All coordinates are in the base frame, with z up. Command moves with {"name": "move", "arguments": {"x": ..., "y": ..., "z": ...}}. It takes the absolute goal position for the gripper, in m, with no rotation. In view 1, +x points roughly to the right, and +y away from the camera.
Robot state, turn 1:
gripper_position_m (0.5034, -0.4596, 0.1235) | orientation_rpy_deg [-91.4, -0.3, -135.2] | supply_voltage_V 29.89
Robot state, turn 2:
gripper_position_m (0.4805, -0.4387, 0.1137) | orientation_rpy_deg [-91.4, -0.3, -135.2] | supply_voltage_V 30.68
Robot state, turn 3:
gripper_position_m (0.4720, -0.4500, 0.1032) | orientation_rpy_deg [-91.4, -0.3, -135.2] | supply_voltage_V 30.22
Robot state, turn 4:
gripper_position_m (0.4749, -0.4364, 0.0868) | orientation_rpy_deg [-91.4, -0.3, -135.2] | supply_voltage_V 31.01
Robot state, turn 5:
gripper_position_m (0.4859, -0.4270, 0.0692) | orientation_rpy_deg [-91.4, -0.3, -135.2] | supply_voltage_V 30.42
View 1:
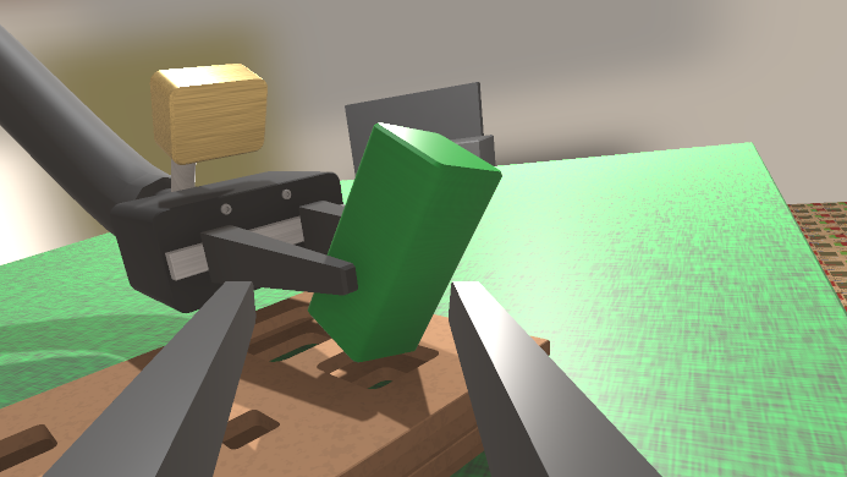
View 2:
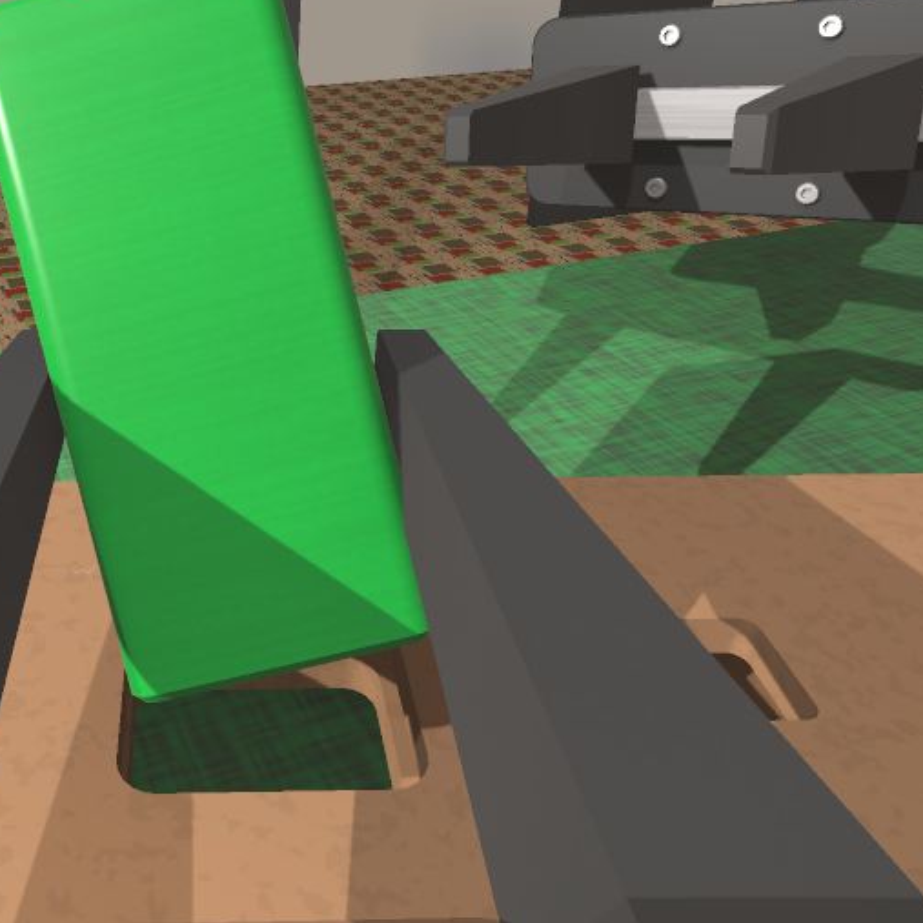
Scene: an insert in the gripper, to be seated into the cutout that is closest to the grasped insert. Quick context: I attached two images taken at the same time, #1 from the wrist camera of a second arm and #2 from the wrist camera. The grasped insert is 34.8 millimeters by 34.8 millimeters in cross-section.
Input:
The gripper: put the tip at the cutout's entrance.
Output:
{"name": "move", "arguments": {"x": 0.4907, "y": -0.4291, "z": 0.0572}}
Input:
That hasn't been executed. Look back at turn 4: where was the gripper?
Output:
(0.4749, -0.4364, 0.0868)
